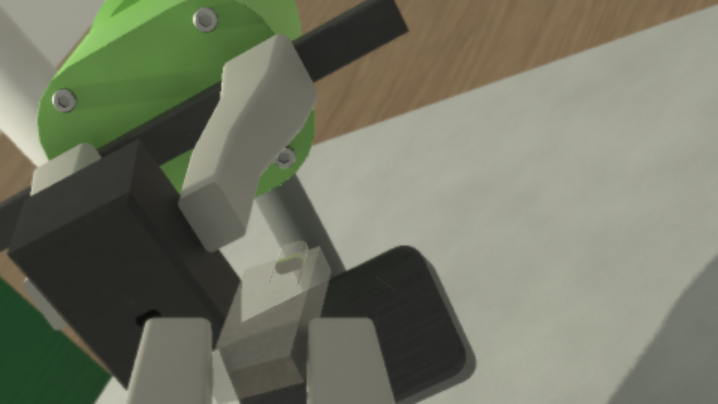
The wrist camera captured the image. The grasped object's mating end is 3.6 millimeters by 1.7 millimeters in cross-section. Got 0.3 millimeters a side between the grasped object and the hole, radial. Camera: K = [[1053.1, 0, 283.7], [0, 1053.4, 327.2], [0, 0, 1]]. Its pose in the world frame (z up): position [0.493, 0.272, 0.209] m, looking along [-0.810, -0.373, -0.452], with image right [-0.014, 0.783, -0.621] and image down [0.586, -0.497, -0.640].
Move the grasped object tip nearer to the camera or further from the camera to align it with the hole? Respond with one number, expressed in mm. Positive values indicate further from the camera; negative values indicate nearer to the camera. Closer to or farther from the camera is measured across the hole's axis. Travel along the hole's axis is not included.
23.3
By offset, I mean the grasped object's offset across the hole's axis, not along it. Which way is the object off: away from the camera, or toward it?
toward
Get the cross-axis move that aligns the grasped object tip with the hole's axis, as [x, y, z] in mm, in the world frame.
[-0.2, -29.9, -3.9]
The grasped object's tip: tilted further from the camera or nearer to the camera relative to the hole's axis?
Further
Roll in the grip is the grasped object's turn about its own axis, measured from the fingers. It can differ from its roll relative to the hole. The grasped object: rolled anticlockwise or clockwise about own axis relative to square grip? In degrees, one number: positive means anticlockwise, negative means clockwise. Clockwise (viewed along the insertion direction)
25
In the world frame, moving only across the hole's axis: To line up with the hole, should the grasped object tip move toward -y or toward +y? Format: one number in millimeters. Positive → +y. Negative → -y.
-29.9
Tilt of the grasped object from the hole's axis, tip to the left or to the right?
Right
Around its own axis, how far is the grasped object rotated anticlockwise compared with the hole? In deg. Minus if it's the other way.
-5
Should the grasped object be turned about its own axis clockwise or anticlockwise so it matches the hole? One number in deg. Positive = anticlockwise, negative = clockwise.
5
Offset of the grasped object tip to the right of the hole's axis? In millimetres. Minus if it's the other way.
19.1
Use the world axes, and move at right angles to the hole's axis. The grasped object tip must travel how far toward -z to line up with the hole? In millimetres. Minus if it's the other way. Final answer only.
3.9
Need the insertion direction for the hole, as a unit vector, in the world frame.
[-1.00, 0.00, 0.05]
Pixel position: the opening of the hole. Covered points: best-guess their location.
(148, 318)
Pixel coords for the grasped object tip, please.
(294, 248)
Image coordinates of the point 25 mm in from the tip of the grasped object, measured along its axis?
(257, 366)
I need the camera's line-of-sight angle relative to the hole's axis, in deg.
38°
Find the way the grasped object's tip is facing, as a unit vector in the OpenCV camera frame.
[0.16, -0.55, 0.82]
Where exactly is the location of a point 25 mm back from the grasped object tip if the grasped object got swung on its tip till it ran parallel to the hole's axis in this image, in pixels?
(300, 382)
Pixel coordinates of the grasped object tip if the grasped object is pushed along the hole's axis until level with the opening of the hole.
(291, 189)
